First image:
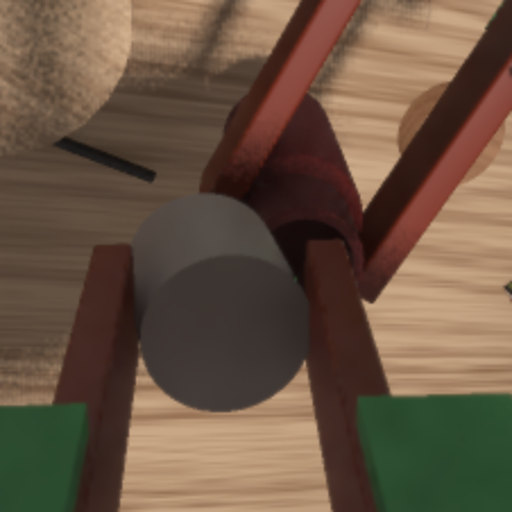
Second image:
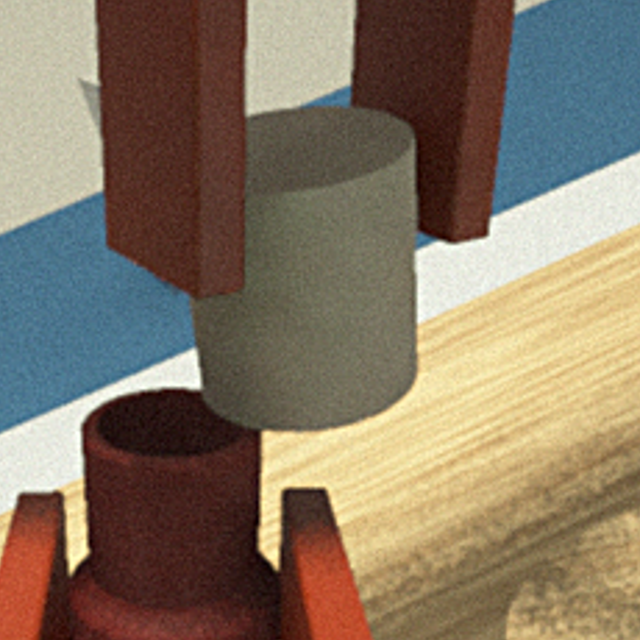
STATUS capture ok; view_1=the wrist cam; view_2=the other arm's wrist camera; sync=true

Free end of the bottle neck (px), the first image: (304, 265)
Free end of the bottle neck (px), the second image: (171, 423)
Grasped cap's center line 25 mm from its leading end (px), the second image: (292, 168)
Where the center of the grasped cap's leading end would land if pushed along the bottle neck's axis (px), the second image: (307, 394)

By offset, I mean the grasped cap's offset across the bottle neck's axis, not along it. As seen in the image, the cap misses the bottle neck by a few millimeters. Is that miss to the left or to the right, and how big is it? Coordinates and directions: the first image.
To the left, 17.4 mm

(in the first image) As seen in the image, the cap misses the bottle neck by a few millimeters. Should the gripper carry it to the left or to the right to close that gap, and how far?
To the right, 17.4 mm
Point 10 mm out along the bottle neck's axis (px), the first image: (309, 290)
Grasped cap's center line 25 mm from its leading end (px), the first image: (225, 329)
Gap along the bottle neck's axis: 2.2 mm
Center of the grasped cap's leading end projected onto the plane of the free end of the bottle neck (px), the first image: (201, 259)

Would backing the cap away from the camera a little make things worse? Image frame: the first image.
No

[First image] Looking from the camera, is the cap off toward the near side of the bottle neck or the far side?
Near side
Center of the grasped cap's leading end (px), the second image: (308, 377)

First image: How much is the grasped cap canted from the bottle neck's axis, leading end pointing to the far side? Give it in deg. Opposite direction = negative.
0
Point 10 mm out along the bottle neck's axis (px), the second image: (170, 340)
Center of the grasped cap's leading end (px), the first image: (201, 264)
